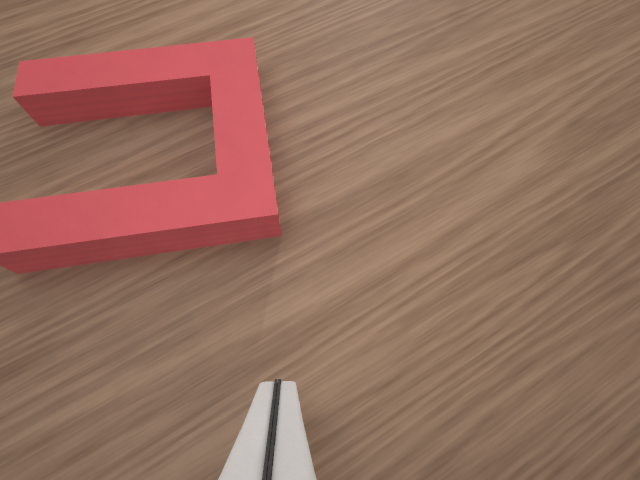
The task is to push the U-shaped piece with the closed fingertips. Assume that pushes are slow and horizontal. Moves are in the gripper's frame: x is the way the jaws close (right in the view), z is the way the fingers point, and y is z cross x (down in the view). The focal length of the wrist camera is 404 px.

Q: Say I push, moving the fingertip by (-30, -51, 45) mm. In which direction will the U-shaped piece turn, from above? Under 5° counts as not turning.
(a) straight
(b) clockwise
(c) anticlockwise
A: a
